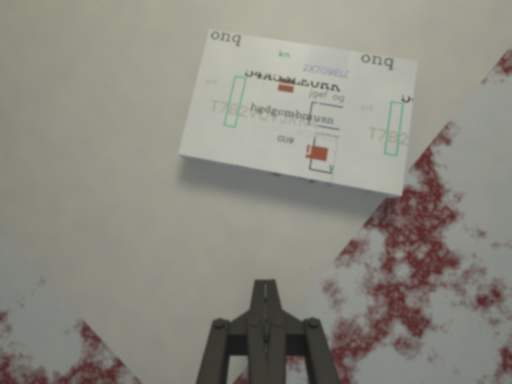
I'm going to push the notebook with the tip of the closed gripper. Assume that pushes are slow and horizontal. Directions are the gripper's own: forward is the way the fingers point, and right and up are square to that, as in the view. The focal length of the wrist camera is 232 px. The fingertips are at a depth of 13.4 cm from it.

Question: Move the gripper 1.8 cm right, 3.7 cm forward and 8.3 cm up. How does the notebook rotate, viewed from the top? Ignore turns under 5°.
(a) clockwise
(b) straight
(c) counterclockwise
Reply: b
